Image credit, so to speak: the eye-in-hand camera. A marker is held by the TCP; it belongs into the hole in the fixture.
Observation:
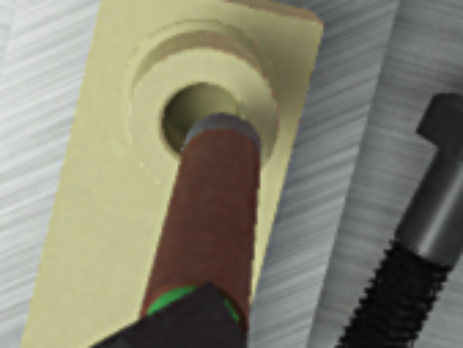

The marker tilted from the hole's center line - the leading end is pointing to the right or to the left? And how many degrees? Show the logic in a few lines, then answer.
Leading end at (223, 148)
50 mm back along its center line: (203, 265)
If it were straight, that would be at (242, 235)
The difference has a component of 38.1 px to the left
At about 7.25 px/mm, that's 38.1 / 7.25 = 5.3 mm
Its rear end leans asin(5.3 / 50) = 6° that way, so its leading end points to the right
Final answer: 6 degrees right

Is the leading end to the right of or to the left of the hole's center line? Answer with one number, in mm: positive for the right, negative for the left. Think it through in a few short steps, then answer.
Leading end at (223, 148), hole at (203, 123)
Gap along the axis ≈ 8.0 mm
Pushed straight in, it lands at (221, 138)
Its miss has a component of 18.3 px to the right
Scale that way ≈ 5.44 px/mm
Offset = 18.3 / 5.44 = 3.4 mm
Final answer: 3.4

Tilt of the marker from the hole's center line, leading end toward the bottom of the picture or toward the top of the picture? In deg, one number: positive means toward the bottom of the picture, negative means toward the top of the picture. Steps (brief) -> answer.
Leading end at (223, 148)
50 mm back along its center line: (203, 265)
If it were straight, that would be at (242, 235)
The difference has a component of 30.7 px toward the bottom of the picture
At about 6.97 px/mm, that's 30.7 / 6.97 = 4.4 mm
Its rear end leans asin(4.4 / 50) = 5° that way, so its leading end points toward the top of the picture
Final answer: -5

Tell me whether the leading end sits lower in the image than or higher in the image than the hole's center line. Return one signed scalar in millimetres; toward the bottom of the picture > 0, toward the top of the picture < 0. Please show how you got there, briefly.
Leading end at (223, 148), hole at (203, 123)
Gap along the axis ≈ 8.0 mm
Pushed straight in, it lands at (221, 138)
Its miss has a component of 14.1 px toward the bottom of the picture
Scale that way ≈ 5.32 px/mm
Offset = 14.1 / 5.32 = 2.7 mm
Final answer: 2.7
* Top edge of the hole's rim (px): (203, 83)
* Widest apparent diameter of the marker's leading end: 66 px
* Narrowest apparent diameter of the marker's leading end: 62 px
